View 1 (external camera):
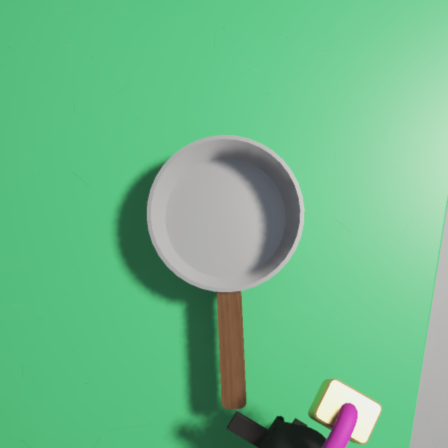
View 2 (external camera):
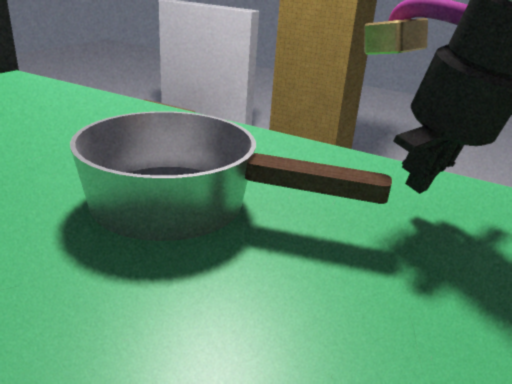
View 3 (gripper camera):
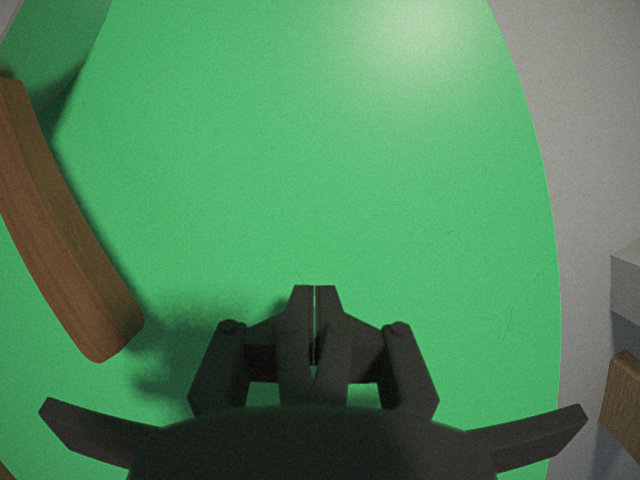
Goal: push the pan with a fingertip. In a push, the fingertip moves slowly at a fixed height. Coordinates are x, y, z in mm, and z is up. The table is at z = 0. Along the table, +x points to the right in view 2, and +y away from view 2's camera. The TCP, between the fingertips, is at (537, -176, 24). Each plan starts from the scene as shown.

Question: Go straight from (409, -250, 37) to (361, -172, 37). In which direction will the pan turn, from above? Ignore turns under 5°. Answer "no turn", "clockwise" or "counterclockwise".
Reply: counterclockwise

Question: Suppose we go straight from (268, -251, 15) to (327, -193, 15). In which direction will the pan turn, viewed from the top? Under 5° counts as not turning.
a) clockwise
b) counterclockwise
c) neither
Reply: c

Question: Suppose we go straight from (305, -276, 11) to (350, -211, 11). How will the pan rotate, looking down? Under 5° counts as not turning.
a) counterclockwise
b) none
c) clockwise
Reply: a

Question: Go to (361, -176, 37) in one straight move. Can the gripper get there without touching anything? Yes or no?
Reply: No

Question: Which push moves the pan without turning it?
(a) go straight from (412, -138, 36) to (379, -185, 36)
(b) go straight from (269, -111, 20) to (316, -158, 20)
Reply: (b)

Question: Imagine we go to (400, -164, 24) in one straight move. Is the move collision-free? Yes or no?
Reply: No

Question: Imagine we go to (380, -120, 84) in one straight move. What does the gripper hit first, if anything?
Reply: Nothing
